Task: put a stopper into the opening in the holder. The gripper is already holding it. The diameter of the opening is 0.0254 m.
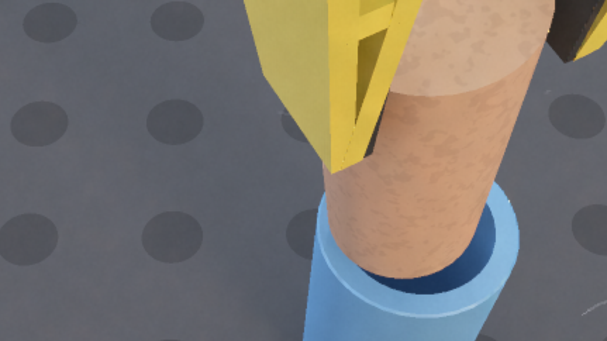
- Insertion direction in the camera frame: [-0.01, 0.42, 0.91]
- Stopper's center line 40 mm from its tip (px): (424, 29)
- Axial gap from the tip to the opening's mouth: 6.2 mm
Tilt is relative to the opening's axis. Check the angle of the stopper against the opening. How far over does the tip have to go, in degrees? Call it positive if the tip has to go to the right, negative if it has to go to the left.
-4°
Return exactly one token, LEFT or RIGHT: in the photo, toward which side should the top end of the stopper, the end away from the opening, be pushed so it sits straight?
RIGHT
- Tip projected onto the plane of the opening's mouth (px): (396, 233)
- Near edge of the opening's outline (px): (399, 291)
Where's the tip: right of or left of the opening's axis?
Left
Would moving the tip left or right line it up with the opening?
Right
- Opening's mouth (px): (418, 226)
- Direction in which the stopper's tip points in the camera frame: [0.08, 0.36, 0.93]
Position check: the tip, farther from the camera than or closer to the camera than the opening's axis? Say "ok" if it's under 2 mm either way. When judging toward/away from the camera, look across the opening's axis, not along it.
Closer
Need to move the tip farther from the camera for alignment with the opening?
Yes
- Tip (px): (401, 211)
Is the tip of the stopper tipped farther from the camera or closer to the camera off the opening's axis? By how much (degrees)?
Farther, 5°
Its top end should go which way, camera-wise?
Away from the camera.
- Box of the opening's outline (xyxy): [340, 163, 495, 294]
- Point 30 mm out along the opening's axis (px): (457, 100)
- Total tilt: 6°
